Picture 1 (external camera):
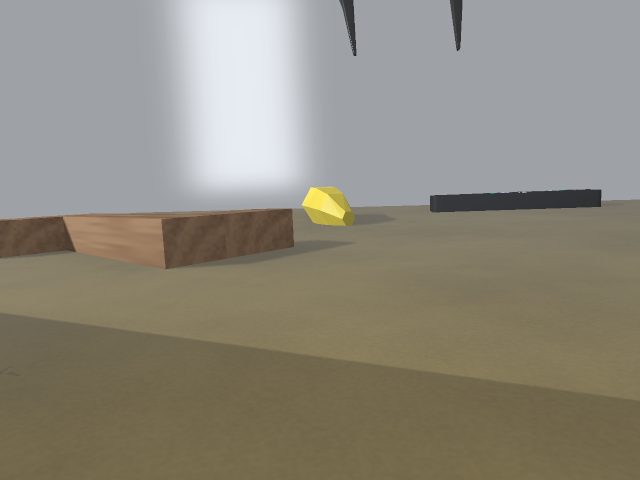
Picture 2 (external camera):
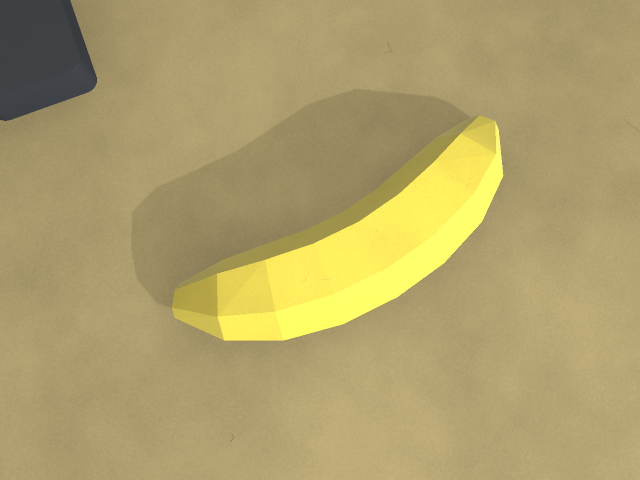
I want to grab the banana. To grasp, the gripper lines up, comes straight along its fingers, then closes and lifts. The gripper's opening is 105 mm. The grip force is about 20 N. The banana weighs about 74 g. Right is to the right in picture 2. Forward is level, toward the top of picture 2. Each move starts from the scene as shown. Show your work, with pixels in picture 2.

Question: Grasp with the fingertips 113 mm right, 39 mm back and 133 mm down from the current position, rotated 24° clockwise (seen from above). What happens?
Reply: Open fingertips: (322, 90) and (364, 428)
Their height above the table: 34 mm
Way in: clear.
Between the pads: nothing. They close 4 mm short of it.
Answer: The fingers miss it, and close on air.

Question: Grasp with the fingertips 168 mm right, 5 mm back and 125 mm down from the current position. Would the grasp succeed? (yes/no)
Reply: Open fingertips: (429, 3) and (630, 281)
Their height above the table: 42 mm
Way in: clear.
Between the pads: nothing. They close 30 mm short of it.
Answer: no

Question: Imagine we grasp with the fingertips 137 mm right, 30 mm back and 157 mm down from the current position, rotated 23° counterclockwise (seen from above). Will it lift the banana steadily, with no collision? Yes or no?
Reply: Open fingertips: (288, 151) and (537, 326)
Their height above the table: 11 mm
Way in: clear.
The fingers overlap it by 21 mm from their tips.
Width at the pads: 36 mm
Once gripped, the pads press on it about 15° from head-on.
Weight: about 74 g
Center of mass: (361, 242)
The pads can hold that.
Answer: Yes

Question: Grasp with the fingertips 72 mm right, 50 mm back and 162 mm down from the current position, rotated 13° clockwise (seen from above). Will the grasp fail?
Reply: Open fingertips: (184, 159) and (266, 444)
Their height above the table: 5 mm
Way in: clear.
The fingers overlap it by 17 mm from their tips.
Width at the pads: 25 mm
Once gripped, the pads press on it about 10° from head-on.
Weight: about 74 g
Center of mass: (361, 242)
The pads can hold that.
Answer: No
